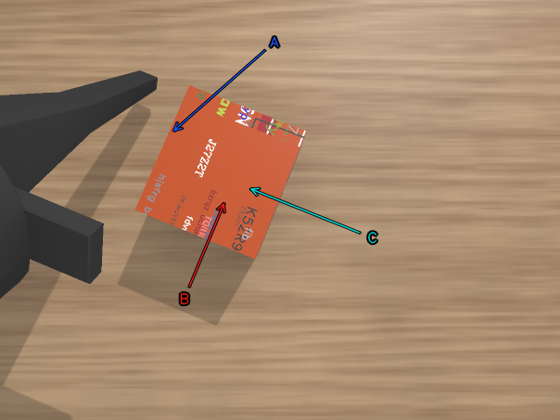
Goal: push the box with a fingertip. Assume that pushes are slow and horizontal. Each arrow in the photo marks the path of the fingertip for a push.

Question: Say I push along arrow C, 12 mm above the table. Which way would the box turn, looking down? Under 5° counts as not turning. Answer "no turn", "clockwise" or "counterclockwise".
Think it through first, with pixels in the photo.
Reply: The push goes from (359, 232) to (251, 189).
In the photo, it goes mostly left.
The center of mass is at (227, 178). Projected to the push's height, it's at (229, 182).
The push's line passes through the center of mass.
Pushing left, through the center of mass, slides it with almost no turn.
Answer: no turn
